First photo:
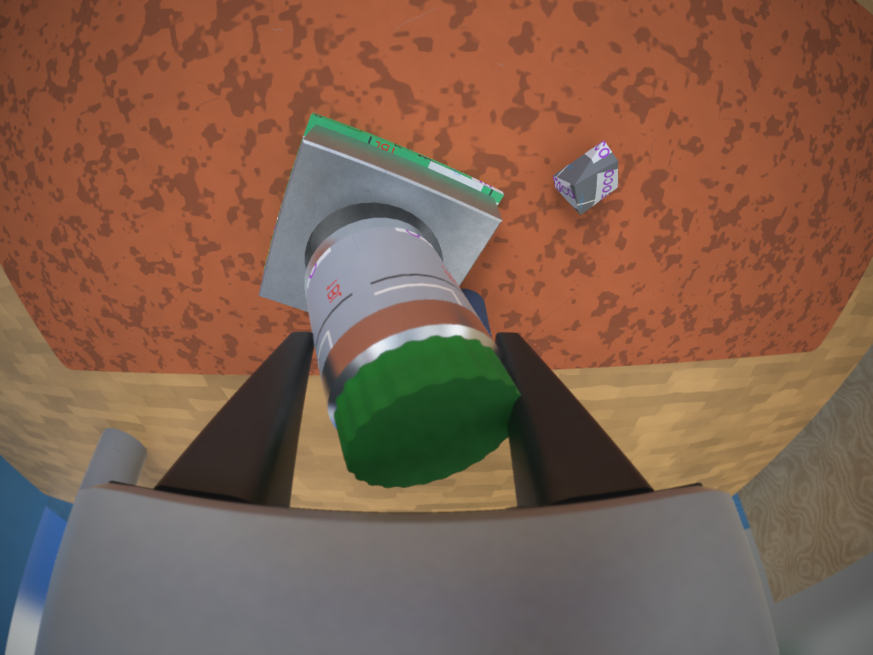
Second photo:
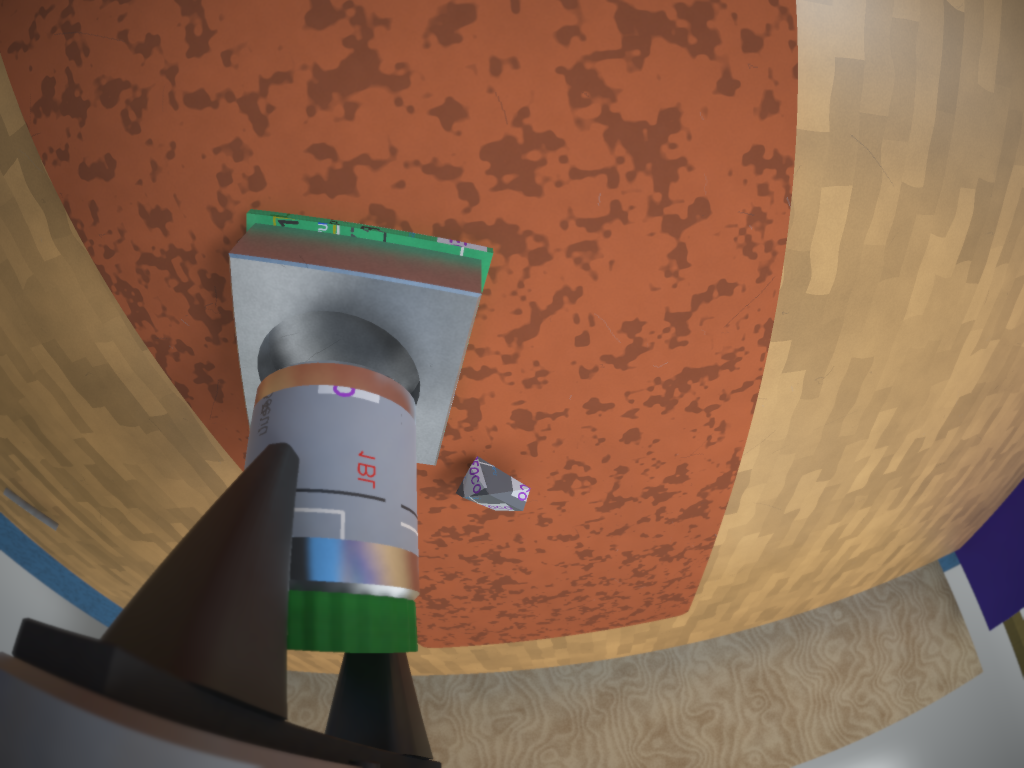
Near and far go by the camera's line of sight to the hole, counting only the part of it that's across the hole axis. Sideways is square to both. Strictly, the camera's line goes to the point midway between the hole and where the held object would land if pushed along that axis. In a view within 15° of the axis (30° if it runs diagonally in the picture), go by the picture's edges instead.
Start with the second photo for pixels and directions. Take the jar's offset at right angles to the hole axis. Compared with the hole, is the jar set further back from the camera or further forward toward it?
Further forward
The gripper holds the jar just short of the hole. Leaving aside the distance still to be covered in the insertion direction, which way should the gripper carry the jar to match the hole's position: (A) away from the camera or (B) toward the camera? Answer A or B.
A
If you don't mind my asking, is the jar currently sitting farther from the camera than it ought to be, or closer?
closer
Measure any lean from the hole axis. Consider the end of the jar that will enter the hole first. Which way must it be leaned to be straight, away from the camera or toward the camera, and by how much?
Away from the camera, 14.5°
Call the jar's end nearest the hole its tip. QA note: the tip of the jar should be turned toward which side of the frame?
Right
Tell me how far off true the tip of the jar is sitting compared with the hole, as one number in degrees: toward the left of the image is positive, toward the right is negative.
9.6°
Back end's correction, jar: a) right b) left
b
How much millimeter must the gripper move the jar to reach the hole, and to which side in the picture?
1 mm to the left
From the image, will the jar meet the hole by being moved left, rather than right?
Yes
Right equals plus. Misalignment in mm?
1 mm
